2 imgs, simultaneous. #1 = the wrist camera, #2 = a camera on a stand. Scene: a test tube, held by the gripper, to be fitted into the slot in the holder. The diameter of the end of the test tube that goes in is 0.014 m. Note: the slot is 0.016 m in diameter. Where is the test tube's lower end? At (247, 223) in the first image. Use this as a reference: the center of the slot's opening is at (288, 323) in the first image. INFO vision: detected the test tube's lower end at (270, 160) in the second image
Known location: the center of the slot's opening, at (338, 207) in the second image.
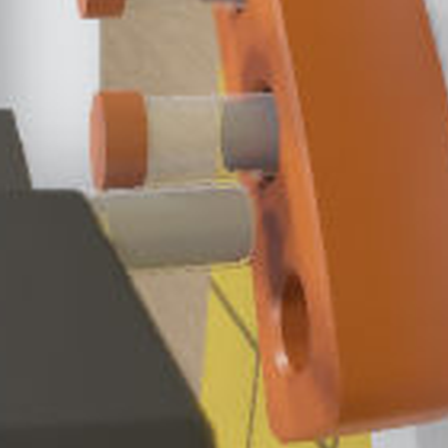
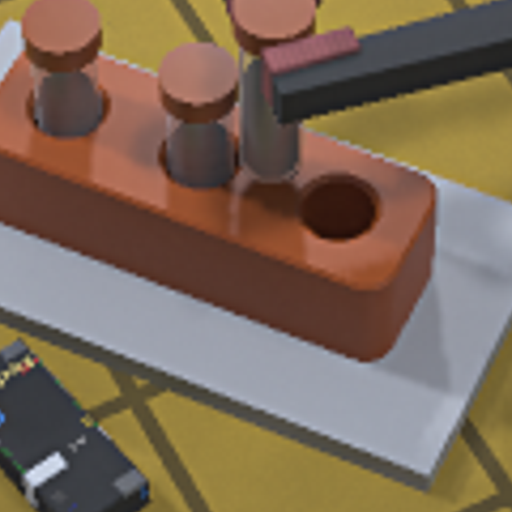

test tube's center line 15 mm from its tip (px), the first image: (156, 231)
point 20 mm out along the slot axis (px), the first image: (165, 334)
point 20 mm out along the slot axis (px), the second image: (339, 148)
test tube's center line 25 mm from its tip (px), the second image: (272, 86)
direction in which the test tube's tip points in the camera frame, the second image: [-0.03, 0.66, 0.75]
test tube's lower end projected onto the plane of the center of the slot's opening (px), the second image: (270, 175)
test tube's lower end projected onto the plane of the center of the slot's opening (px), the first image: (278, 221)
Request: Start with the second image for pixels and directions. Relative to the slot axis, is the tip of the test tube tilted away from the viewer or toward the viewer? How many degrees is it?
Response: 0 degrees
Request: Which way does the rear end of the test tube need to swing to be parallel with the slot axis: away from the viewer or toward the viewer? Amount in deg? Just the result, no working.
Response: 0 degrees
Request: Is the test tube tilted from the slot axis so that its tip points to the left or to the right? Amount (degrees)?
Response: 1 degree left
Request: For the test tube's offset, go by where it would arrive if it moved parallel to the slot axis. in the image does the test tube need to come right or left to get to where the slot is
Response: right
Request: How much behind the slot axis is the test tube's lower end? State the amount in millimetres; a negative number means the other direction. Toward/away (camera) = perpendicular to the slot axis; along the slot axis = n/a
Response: 8.4
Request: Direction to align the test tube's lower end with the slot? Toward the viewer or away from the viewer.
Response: toward
